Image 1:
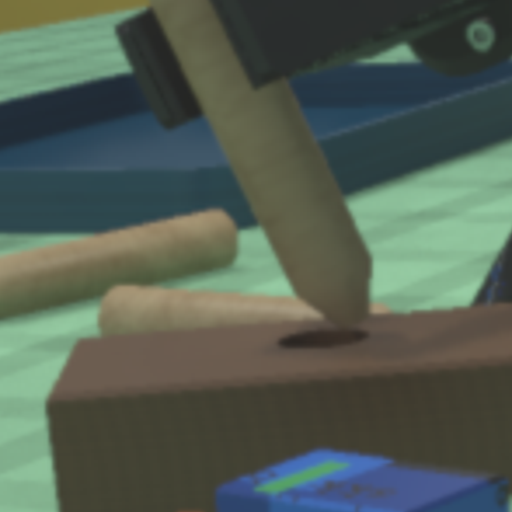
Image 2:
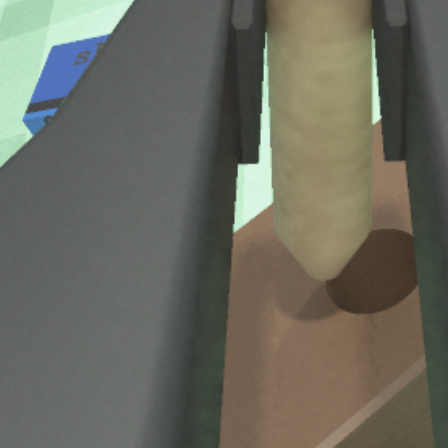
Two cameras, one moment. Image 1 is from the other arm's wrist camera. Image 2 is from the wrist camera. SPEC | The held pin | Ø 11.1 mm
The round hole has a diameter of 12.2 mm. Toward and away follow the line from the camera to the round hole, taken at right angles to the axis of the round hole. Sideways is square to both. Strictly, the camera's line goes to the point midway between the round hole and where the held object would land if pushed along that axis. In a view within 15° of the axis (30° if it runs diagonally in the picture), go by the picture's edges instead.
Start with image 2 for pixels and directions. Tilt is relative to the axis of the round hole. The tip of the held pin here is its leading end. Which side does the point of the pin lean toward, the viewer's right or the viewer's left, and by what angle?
The viewer's left, 21°
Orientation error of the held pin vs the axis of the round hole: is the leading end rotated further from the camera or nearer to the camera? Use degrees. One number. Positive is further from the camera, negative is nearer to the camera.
-1
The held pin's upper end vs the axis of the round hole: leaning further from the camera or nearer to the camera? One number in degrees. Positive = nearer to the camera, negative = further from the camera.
-1
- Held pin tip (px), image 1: (356, 322)
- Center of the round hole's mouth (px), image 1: (323, 338)
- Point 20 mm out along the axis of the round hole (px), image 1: (308, 185)
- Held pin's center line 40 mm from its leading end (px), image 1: (215, 36)
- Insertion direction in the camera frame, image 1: [0.07, 0.96, 0.28]
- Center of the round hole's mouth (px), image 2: (375, 270)
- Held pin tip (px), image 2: (323, 268)
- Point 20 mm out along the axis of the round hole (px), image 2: (313, 152)
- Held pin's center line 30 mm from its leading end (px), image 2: (319, 44)
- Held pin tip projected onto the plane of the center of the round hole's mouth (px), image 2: (330, 281)
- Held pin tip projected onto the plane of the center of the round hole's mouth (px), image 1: (357, 340)
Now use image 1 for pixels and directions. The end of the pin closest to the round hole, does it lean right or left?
It leans right.
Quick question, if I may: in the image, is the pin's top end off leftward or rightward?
It is off 21° leftward.
